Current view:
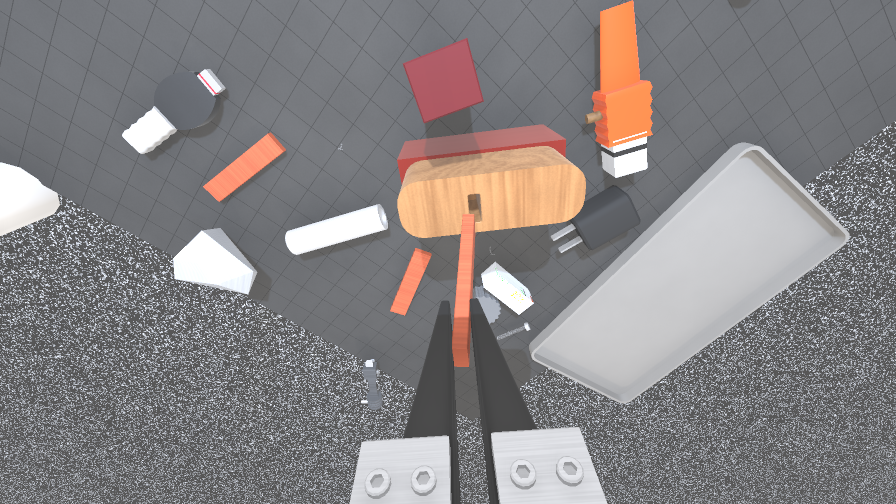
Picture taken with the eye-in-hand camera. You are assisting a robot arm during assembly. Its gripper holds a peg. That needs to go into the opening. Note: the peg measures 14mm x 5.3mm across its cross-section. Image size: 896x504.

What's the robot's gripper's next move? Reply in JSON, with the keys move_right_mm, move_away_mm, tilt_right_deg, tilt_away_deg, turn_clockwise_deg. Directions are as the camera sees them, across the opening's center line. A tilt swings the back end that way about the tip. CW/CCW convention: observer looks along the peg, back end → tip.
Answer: {"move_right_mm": 4.2, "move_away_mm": -2.5, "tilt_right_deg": 10, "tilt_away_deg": -18, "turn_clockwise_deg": -2}
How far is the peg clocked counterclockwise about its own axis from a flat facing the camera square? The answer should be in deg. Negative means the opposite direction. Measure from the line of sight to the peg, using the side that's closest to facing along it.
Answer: 5
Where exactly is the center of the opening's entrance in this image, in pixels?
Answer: [475, 208]
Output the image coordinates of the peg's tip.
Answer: [469, 225]
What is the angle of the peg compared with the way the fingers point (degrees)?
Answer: 19 degrees
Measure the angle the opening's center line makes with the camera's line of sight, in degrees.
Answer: 22 degrees
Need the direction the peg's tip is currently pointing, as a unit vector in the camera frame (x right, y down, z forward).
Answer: [0.08, -0.76, 0.65]
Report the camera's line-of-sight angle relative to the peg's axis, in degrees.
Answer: 44 degrees
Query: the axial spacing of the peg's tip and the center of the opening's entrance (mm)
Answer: 11.8 mm
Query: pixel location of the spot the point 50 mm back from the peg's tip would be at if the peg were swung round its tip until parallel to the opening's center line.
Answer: [479, 287]
